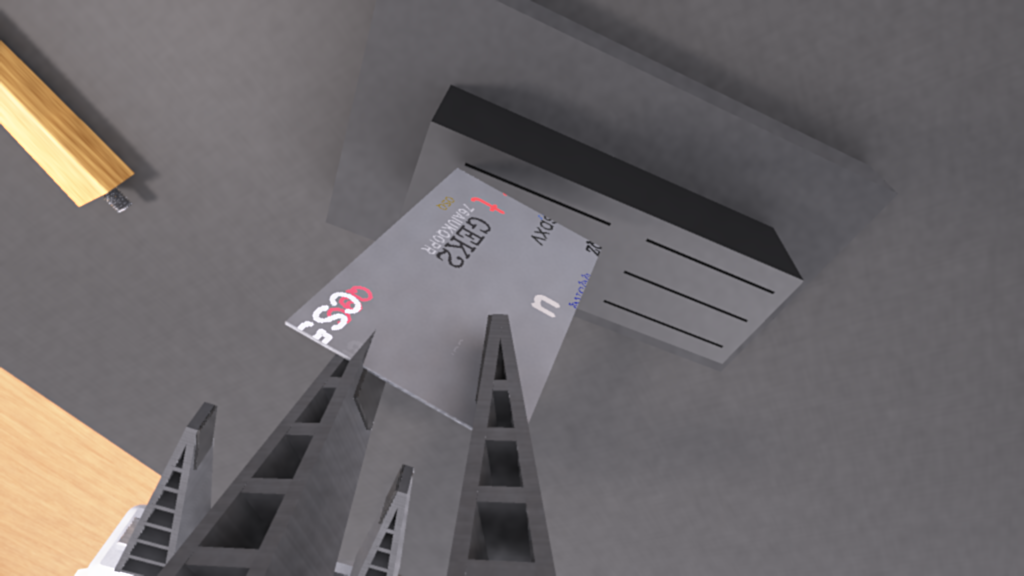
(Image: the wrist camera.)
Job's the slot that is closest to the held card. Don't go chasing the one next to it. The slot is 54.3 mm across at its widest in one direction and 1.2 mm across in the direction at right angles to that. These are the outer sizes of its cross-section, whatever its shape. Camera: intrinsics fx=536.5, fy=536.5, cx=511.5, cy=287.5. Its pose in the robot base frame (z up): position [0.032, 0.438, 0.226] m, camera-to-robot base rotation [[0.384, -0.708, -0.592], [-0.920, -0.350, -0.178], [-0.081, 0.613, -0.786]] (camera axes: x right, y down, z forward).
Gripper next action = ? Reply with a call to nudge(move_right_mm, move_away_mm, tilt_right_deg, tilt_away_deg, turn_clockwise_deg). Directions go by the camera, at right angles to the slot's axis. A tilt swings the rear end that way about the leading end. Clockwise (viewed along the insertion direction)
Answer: nudge(3.1, -0.2, 15, 2, 1)
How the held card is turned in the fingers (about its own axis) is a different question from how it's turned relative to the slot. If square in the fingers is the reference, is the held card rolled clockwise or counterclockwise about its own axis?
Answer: clockwise
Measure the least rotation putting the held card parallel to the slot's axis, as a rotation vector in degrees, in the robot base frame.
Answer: [15, 3, 0]
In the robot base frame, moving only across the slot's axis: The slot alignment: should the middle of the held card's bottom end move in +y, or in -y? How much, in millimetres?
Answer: -y, 3 mm
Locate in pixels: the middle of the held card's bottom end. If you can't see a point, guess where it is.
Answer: x=528, y=208
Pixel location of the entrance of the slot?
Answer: x=539, y=195
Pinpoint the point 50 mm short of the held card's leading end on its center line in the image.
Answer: x=468, y=291
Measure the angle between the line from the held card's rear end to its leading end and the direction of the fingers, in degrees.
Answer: 16.5°
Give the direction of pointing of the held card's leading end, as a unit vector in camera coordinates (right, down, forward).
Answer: [0.33, -0.54, 0.77]
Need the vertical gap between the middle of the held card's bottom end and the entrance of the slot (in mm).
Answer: 9 mm
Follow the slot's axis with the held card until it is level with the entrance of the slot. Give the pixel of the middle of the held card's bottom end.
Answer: x=530, y=194
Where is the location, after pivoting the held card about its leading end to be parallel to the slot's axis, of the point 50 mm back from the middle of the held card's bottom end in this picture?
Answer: x=517, y=306
